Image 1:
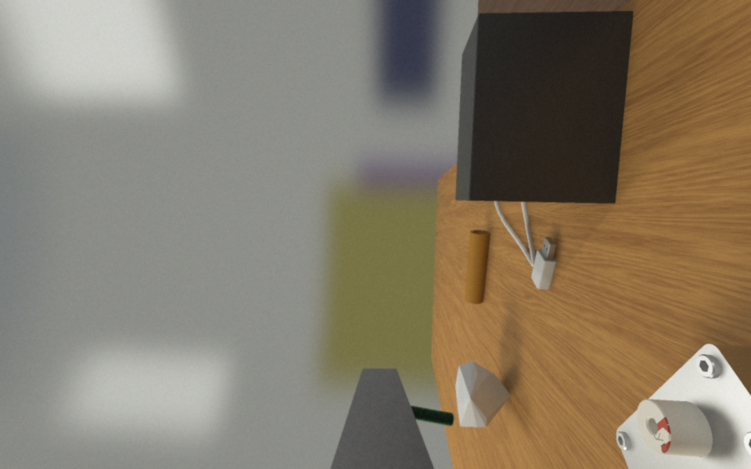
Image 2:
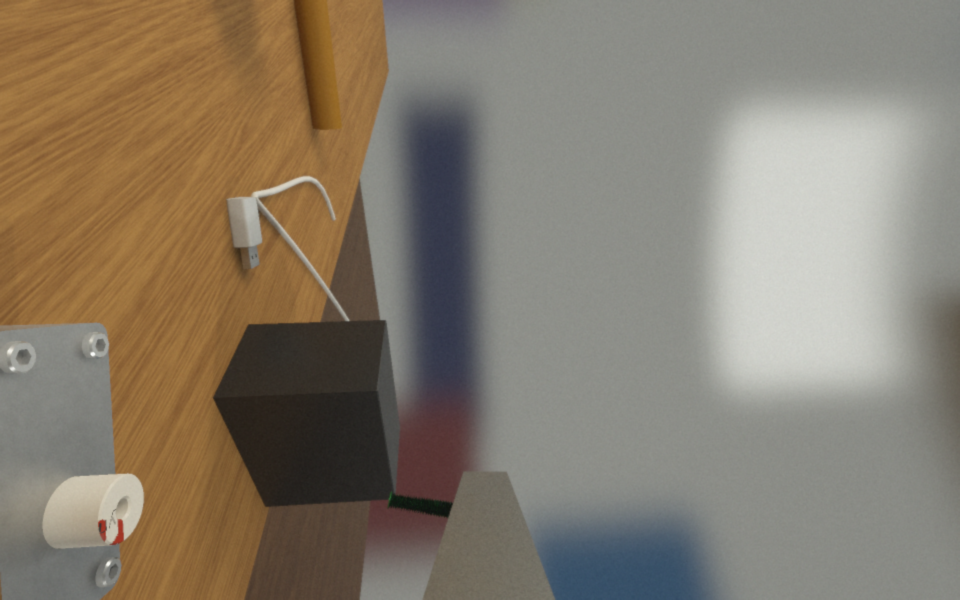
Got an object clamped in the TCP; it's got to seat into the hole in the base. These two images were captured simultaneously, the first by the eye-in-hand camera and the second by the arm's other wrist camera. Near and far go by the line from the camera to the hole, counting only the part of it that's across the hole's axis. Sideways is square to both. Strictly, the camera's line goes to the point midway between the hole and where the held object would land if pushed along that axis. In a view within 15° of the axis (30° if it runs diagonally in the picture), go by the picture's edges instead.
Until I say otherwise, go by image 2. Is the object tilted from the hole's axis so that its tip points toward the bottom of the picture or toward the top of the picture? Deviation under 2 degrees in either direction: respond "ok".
Up

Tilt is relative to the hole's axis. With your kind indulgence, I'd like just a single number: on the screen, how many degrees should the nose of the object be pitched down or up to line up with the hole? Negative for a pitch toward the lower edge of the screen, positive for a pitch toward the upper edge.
-12°

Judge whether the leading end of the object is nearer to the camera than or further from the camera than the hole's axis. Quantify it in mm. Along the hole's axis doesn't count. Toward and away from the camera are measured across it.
2 mm nearer

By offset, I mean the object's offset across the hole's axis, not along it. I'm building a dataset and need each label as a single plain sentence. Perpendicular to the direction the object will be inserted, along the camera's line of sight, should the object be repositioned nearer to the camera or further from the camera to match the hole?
It should be repositioned further from the camera.

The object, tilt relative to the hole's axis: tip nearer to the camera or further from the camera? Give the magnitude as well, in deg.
6 degrees nearer

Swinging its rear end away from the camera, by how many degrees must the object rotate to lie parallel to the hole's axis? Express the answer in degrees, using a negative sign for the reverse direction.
-6
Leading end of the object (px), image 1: [451, 419]
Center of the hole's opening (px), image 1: [651, 425]
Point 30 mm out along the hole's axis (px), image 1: [550, 419]
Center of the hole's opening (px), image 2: [123, 508]
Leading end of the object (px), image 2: [388, 500]
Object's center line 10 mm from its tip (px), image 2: [431, 507]
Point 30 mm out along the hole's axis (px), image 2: [258, 500]
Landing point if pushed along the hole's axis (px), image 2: [116, 516]
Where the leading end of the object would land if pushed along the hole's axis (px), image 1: [656, 433]
